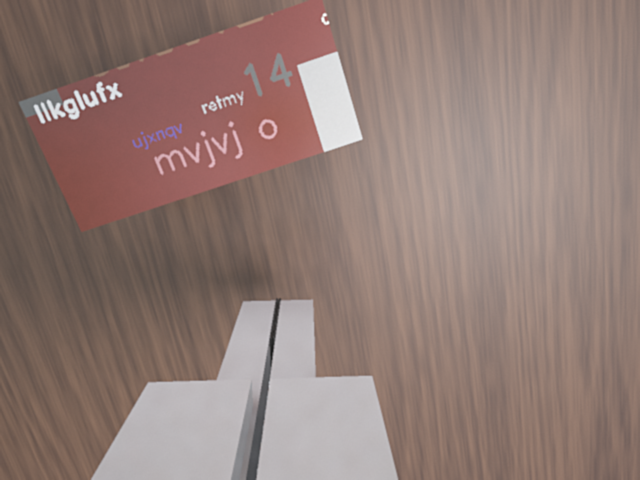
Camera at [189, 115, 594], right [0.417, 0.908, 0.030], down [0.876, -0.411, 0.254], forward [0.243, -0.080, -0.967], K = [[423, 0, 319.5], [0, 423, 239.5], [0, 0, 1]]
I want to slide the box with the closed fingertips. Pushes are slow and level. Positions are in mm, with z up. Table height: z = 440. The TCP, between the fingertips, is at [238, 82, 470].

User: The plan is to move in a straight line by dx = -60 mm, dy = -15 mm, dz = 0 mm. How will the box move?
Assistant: It slides, and turns clockwise by about 25° (seen from above).

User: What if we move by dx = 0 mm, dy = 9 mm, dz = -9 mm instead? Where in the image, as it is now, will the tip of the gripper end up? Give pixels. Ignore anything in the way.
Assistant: [304, 295]

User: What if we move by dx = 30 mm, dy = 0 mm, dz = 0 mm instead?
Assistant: [318, 391]

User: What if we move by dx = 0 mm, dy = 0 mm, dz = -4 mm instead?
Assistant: [280, 311]

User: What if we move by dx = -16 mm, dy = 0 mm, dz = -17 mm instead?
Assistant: [262, 258]
